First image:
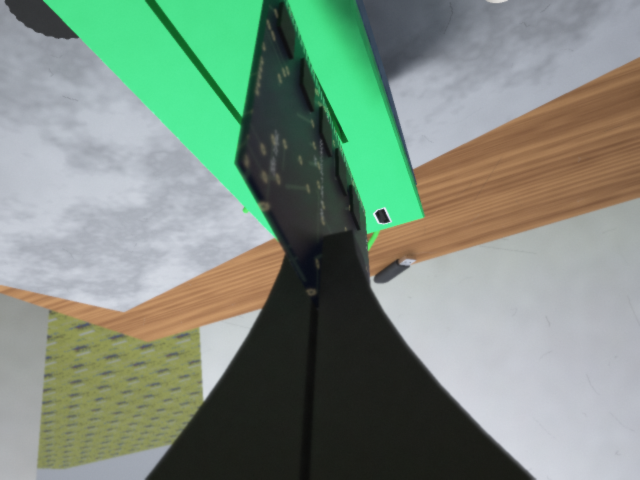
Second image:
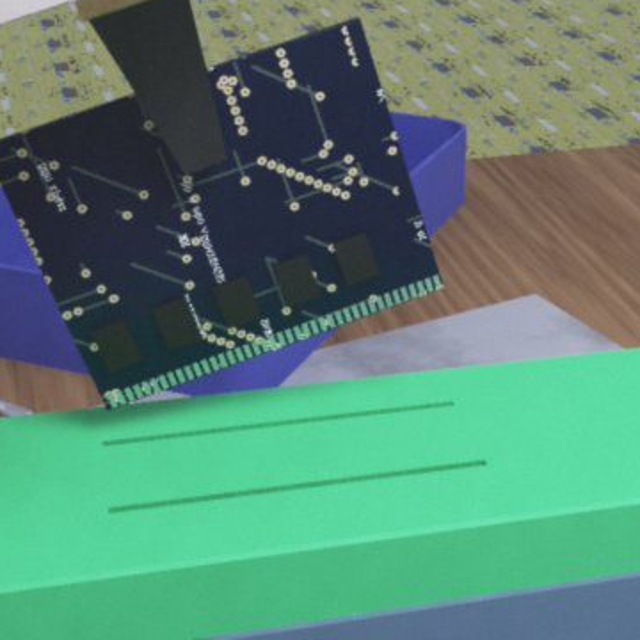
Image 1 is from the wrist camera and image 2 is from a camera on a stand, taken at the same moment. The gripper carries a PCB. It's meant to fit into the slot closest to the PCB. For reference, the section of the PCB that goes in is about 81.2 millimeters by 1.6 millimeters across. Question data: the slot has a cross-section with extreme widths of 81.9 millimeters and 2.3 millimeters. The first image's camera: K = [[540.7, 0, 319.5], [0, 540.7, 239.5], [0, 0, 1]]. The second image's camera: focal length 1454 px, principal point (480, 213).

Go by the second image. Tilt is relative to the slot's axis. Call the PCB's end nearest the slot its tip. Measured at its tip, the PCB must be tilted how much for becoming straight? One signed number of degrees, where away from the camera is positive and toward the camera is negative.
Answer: -6°

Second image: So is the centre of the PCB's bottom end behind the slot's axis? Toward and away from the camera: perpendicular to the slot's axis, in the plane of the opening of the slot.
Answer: Yes

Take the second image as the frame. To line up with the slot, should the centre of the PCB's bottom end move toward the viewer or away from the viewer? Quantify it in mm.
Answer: Toward, 2.6 mm

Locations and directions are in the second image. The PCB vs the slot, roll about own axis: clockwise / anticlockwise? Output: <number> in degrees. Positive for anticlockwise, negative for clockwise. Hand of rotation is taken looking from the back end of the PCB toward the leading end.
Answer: -1

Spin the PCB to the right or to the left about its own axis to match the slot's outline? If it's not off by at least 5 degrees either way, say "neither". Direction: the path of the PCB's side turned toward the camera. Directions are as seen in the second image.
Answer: neither

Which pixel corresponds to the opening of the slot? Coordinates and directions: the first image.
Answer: (308, 67)

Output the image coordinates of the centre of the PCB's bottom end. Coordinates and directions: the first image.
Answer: (326, 111)

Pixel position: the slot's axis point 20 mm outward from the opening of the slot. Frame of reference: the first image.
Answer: (318, 120)

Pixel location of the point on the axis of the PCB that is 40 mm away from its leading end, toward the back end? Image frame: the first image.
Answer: (326, 212)

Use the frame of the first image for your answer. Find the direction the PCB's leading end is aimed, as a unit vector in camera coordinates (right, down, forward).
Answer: [0.01, -0.74, 0.67]

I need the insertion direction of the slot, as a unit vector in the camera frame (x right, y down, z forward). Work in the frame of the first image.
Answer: [-0.15, -0.88, 0.45]

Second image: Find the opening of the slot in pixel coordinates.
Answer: (283, 422)

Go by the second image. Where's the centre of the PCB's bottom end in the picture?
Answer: (277, 347)

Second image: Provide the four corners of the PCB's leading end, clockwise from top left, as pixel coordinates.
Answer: (115, 404), (435, 287), (436, 290), (115, 408)

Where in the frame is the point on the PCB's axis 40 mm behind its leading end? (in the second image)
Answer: (220, 199)

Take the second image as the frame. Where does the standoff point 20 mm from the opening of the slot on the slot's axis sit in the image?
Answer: (281, 345)

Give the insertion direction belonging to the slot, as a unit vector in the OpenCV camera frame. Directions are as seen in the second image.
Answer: [-0.03, 0.93, 0.36]

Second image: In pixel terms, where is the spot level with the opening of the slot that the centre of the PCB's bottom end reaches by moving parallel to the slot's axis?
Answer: (279, 417)

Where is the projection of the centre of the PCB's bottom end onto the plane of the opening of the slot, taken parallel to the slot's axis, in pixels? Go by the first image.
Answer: (316, 63)
